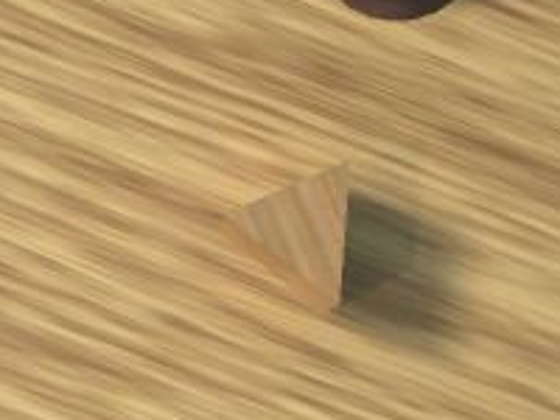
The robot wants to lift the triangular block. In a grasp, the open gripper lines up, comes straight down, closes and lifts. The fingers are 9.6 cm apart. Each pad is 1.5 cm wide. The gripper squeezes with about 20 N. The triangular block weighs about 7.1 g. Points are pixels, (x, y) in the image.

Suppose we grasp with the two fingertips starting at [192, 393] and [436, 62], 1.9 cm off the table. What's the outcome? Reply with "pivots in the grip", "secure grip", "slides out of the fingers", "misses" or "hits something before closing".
secure grip
